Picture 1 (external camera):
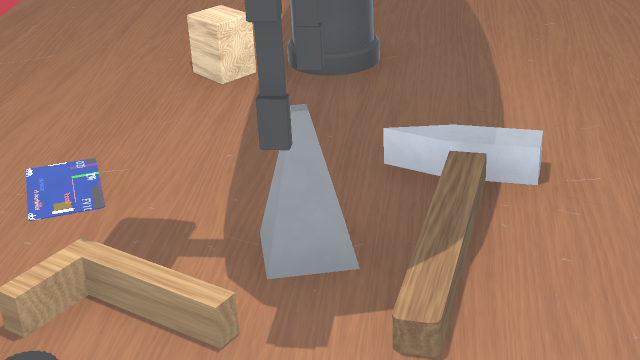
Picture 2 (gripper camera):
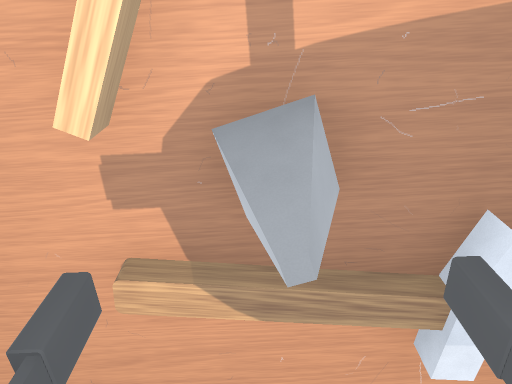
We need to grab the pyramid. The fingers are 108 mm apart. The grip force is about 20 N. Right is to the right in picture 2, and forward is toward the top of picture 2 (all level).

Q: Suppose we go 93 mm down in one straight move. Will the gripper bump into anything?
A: No
